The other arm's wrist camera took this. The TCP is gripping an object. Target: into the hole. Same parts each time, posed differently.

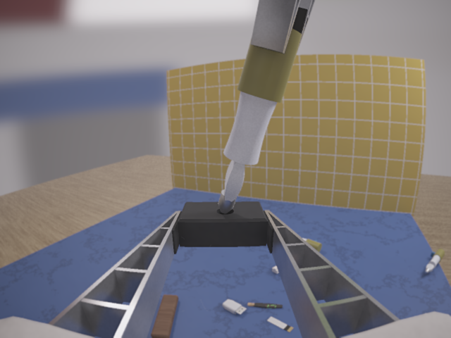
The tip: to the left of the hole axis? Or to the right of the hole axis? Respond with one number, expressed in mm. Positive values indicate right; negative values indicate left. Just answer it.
-0.7

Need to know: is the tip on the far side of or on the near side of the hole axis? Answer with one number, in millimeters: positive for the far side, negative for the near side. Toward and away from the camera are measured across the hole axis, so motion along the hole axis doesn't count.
-2.2

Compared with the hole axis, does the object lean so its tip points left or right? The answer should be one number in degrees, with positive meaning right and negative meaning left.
-15

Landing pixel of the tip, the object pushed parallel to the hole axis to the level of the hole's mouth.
(223, 212)

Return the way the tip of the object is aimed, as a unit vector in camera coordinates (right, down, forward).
[-0.25, 0.88, 0.41]

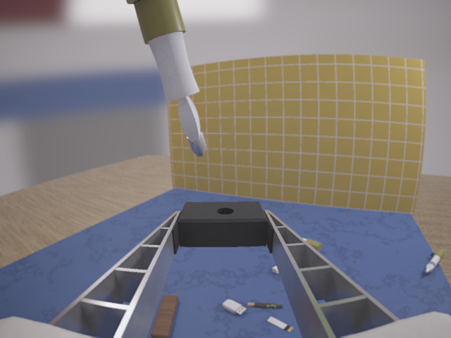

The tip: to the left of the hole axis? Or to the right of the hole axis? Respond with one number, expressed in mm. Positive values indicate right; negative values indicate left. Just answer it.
-12.4

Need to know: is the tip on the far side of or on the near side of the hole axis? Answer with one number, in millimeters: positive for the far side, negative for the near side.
4.0

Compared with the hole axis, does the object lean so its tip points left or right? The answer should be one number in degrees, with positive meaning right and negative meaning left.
15

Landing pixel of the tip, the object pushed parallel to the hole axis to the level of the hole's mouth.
(202, 208)

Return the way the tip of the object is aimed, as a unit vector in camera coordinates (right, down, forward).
[0.25, 0.87, 0.43]
